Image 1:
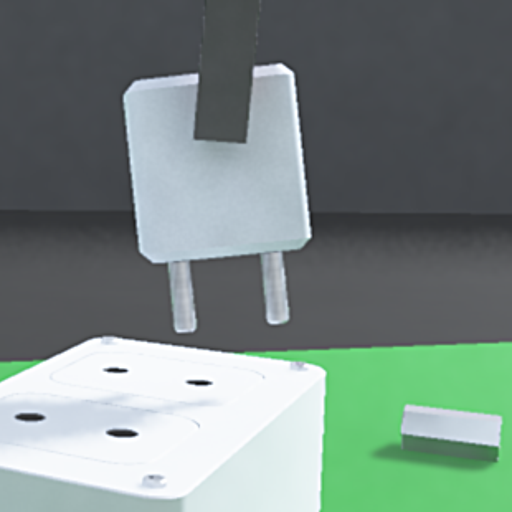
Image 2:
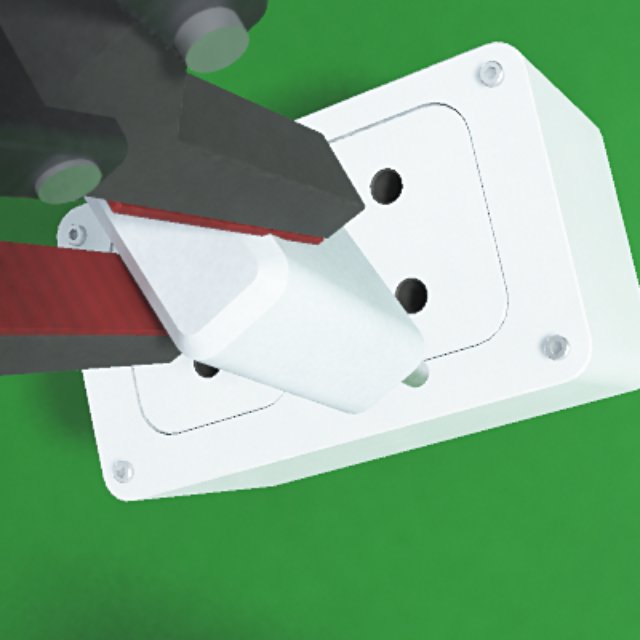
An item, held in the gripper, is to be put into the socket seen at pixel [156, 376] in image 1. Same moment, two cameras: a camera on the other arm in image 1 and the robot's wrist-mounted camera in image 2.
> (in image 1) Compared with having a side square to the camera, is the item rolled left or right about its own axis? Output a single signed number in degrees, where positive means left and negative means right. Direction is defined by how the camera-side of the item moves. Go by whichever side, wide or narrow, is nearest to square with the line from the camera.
-7.1

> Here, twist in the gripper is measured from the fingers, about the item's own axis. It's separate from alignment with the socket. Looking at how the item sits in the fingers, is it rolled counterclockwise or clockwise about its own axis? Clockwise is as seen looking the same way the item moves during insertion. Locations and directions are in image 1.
counterclockwise

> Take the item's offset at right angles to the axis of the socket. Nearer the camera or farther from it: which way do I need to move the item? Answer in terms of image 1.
Farther from it.

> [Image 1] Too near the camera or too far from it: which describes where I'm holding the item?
Too near the camera.

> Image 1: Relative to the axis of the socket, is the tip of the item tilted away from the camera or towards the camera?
towards

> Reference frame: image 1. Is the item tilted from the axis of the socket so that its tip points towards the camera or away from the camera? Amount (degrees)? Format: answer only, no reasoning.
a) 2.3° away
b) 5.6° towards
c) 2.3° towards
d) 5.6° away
b

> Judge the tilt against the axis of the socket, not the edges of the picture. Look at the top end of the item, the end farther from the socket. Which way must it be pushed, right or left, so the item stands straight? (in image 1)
Right

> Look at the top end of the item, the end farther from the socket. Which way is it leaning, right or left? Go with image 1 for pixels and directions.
Left

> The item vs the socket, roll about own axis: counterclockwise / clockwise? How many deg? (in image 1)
26.0° counterclockwise

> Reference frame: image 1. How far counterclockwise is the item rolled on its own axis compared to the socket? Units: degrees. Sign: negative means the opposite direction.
26.0
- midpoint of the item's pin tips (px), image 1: (231, 326)
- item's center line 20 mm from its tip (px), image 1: (221, 231)
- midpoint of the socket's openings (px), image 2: (398, 241)
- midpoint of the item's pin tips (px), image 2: (384, 328)
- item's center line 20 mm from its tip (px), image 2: (317, 291)
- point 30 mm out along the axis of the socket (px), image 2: (300, 206)
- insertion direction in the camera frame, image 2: [0.34, 0.00, 0.94]
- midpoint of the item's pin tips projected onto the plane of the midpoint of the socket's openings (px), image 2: (421, 334)
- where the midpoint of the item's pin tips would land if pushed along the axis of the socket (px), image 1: (229, 386)

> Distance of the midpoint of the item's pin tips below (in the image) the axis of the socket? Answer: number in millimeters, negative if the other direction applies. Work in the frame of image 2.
13.9

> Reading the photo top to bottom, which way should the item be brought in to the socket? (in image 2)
Toward the top
